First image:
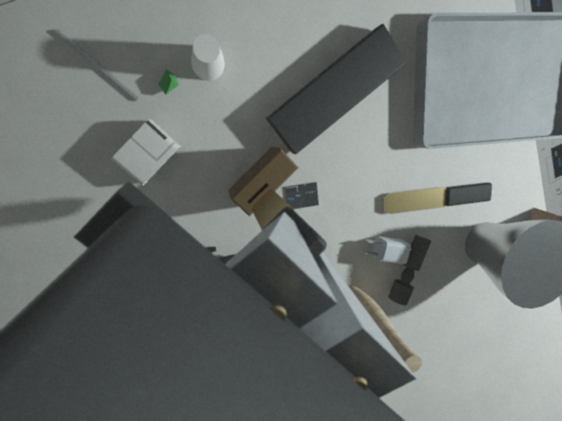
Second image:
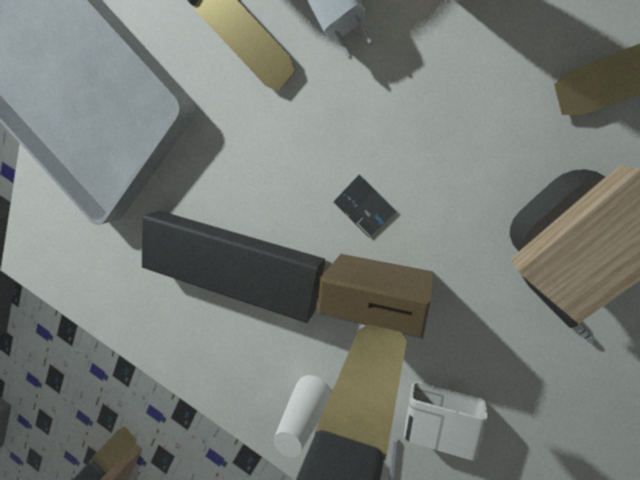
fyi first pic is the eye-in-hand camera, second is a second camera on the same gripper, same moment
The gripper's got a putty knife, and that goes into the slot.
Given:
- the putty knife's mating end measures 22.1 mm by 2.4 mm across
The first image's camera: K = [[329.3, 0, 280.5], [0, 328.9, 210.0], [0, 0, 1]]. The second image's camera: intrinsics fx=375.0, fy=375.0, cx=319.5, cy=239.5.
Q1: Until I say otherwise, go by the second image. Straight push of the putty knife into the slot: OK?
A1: Yes. It's lined up and straight, so guide it straight in.
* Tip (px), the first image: [261, 198]
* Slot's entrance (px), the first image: [257, 193]
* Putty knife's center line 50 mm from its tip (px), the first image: [272, 213]
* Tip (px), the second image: [384, 329]
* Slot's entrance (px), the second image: [389, 309]
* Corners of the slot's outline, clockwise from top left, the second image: [368, 302], [412, 312], [411, 317], [367, 307]
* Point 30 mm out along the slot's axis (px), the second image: [381, 338]
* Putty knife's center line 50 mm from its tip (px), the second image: [363, 397]
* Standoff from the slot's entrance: 21 mm
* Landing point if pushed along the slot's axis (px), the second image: [389, 310]
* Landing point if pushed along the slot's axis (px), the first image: [257, 193]
